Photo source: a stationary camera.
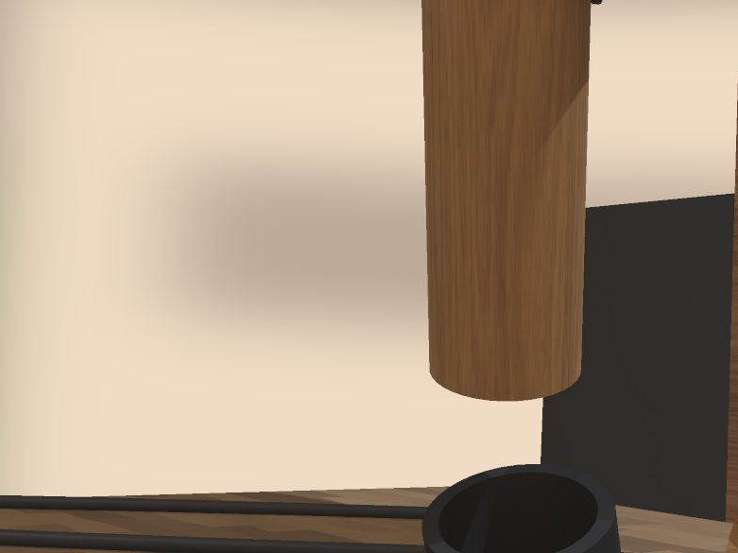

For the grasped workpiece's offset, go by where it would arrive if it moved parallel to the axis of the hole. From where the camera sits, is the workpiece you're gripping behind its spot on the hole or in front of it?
Behind
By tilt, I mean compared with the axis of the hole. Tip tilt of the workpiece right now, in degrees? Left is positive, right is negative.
+8°
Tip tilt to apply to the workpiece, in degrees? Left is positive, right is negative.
-8°
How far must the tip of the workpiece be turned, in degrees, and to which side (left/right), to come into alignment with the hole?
8 degrees, right
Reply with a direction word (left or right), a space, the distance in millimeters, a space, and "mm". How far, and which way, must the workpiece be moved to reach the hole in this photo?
left 1.7 mm
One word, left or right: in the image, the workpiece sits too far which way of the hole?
right
